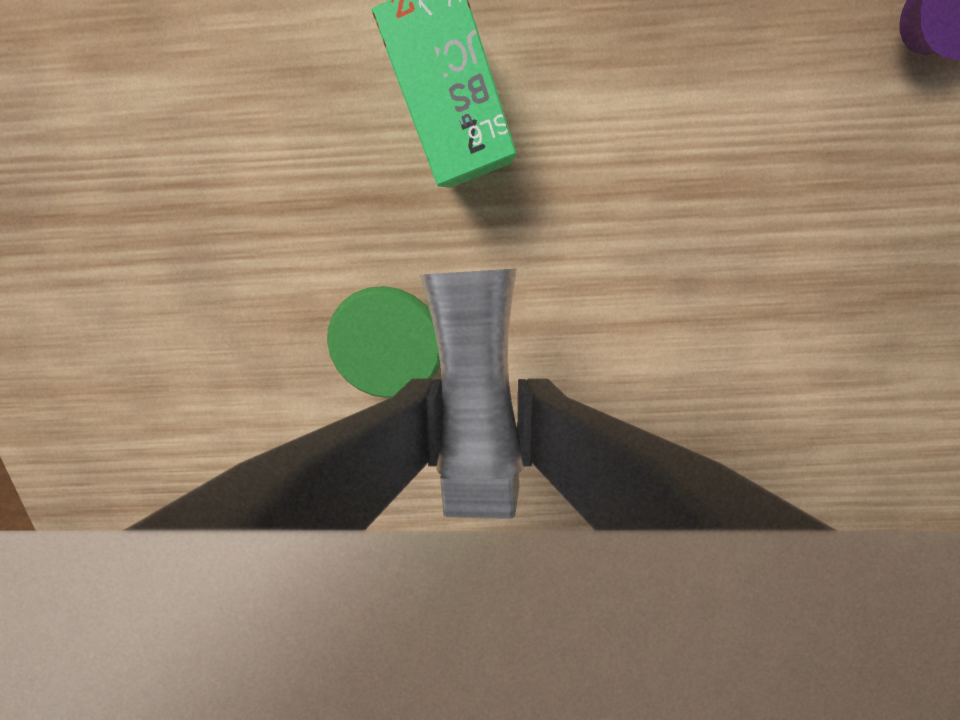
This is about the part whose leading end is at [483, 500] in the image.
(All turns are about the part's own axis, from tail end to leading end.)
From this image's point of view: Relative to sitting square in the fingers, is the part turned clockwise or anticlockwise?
Clockwise

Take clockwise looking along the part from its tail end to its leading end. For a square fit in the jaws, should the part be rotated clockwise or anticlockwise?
Anticlockwise

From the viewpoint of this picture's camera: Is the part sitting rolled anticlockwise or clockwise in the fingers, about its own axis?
Clockwise
